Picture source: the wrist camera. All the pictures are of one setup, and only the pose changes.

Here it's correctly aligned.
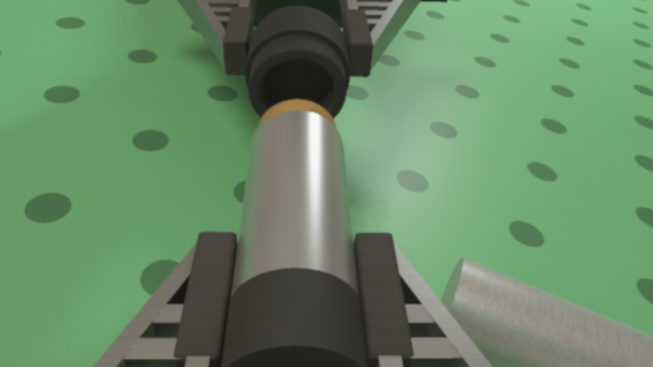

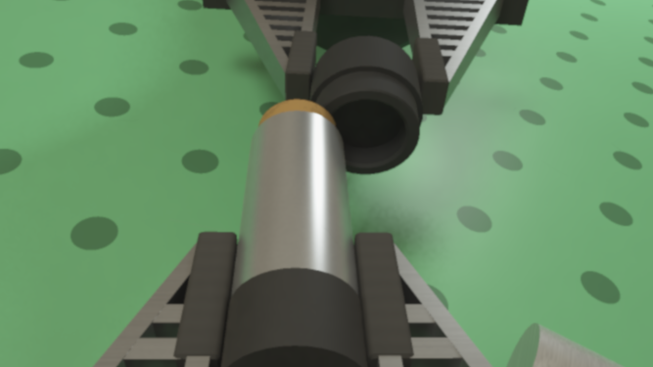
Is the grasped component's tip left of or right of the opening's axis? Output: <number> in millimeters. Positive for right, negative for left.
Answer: -17

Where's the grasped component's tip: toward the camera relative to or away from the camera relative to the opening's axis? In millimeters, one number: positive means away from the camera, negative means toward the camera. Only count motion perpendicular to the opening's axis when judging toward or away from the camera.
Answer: -1
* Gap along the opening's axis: 2 mm

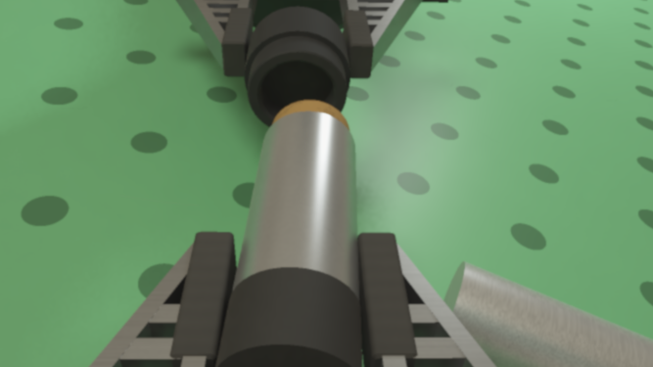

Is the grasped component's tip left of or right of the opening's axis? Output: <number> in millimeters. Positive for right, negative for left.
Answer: 3

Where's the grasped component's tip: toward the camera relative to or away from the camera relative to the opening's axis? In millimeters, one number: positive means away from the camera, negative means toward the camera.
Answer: 1
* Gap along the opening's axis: 15 mm

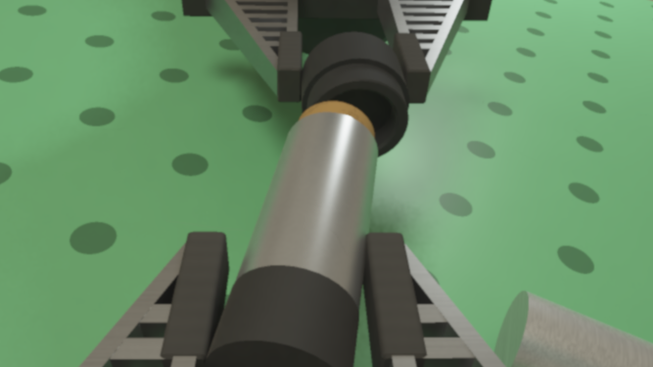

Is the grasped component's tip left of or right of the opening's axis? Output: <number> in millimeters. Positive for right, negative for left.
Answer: -6

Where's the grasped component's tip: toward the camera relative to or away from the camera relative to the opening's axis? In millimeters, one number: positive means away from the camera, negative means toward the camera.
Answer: -5
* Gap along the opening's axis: 9 mm

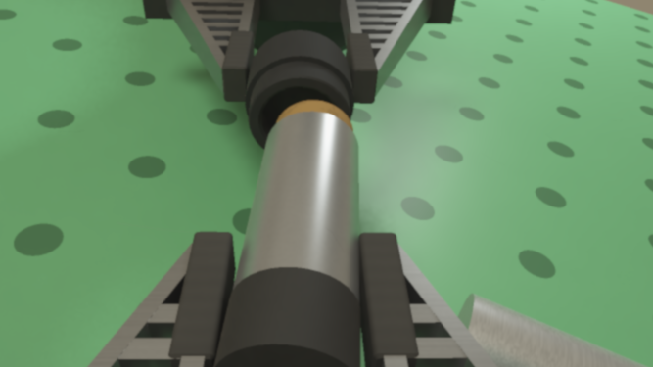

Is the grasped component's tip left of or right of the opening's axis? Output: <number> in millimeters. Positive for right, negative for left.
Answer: 4

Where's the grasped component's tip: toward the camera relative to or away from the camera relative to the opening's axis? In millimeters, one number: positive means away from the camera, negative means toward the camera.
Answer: -2
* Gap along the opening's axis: 8 mm
